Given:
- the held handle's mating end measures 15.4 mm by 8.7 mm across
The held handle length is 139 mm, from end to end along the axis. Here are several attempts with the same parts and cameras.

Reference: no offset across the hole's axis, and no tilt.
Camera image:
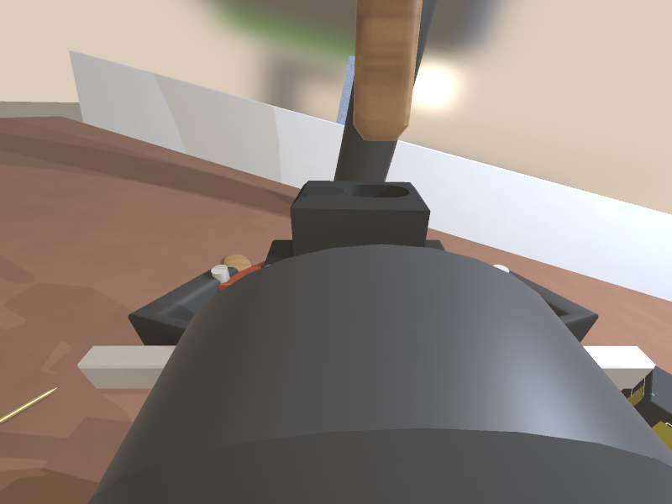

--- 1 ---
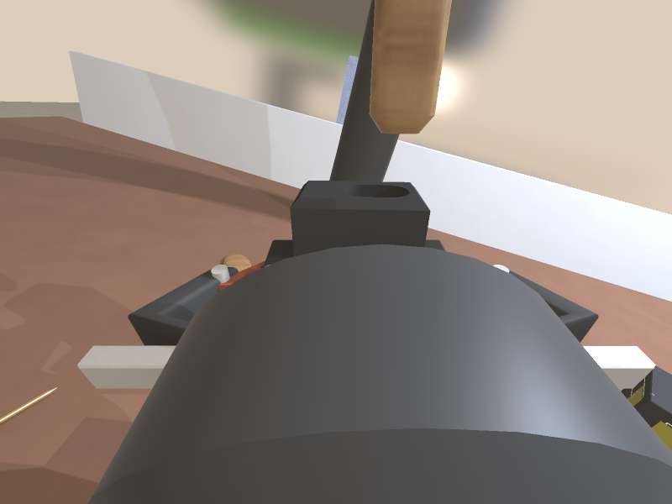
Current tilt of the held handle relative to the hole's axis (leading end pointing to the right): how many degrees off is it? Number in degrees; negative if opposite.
0
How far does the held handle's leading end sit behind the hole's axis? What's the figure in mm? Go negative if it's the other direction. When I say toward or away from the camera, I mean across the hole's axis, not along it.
-10
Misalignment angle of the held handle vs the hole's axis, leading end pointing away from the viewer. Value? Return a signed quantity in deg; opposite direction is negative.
0

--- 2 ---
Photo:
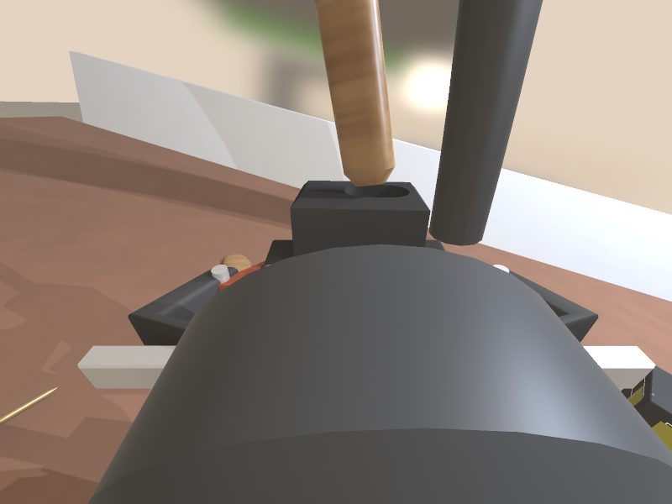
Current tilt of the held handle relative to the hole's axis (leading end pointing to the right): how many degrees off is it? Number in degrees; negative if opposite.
11
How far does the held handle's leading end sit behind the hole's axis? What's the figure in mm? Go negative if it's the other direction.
-3
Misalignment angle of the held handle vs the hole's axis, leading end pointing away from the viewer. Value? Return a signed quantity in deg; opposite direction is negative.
-5
